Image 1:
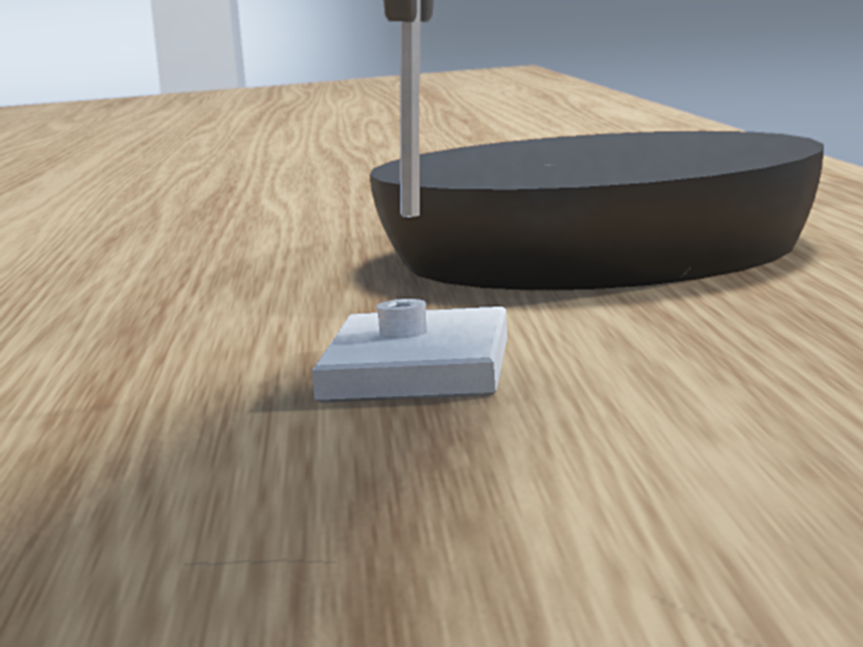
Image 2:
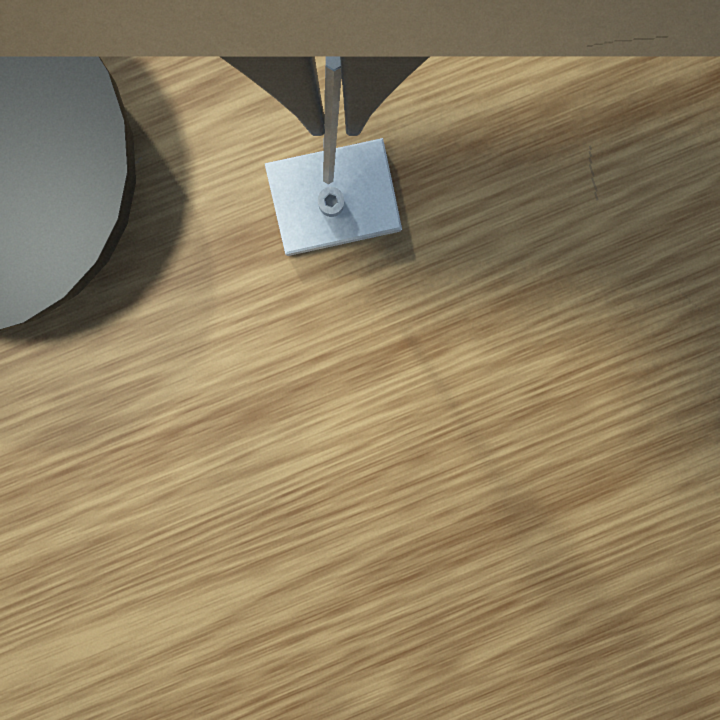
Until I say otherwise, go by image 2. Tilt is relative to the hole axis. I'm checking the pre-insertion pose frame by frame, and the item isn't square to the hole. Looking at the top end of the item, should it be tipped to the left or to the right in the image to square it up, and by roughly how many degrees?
To the left, about 3°
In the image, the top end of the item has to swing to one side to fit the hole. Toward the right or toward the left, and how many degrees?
Toward the left, 3°
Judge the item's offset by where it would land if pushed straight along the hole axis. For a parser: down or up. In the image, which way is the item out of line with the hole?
up
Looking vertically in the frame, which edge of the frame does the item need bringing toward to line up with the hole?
The bottom edge
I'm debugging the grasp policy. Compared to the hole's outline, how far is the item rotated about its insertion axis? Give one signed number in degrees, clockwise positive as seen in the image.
12°
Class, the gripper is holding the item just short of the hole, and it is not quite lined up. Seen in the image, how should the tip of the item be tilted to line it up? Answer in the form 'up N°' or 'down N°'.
up 5°
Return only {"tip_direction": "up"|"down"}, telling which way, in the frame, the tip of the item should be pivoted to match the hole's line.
{"tip_direction": "up"}
